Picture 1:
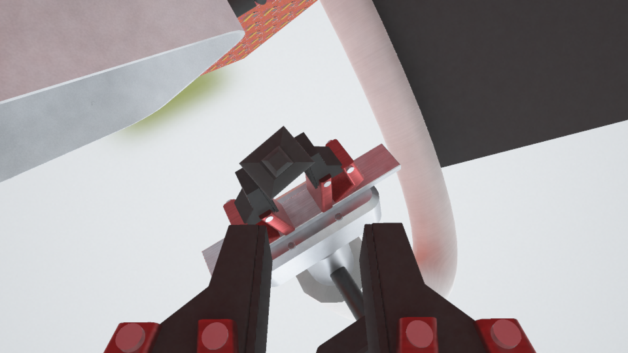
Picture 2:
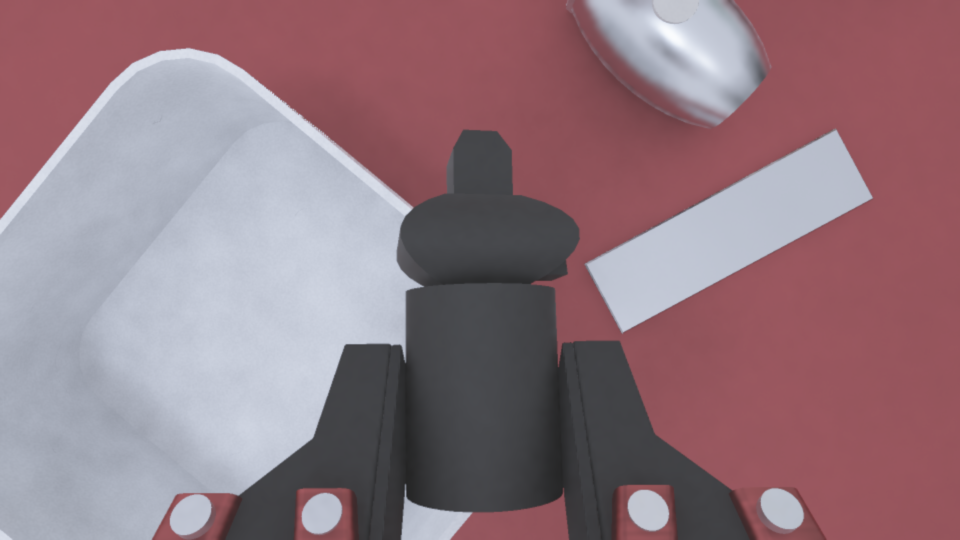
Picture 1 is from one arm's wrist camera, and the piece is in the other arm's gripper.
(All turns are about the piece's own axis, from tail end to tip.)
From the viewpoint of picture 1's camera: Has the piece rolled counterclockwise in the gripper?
Yes
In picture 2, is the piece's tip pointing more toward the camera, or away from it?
Away
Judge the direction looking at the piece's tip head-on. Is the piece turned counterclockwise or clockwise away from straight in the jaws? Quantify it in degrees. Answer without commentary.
Counterclockwise, 10°
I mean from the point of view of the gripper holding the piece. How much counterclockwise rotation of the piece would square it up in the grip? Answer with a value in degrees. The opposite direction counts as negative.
10
